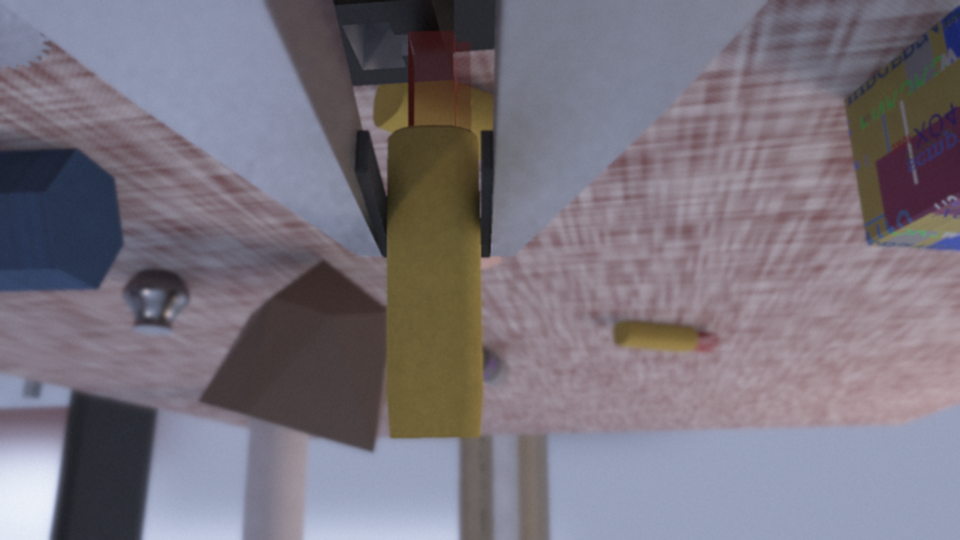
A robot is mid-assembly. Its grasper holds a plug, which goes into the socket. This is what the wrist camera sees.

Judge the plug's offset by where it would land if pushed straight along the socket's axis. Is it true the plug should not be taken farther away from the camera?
No
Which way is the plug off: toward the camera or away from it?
Toward the camera, 3.3 mm.
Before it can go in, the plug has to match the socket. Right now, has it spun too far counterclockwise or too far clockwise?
clockwise
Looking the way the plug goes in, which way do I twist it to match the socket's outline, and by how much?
Counterclockwise, 7°
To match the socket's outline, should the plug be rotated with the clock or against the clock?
against
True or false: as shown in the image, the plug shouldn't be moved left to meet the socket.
False
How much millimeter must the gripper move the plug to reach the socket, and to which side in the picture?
8.7 mm to the left
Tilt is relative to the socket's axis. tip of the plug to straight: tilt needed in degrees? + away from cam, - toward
+6°
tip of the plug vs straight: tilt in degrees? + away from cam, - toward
-6°
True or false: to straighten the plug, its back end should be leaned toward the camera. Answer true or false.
true
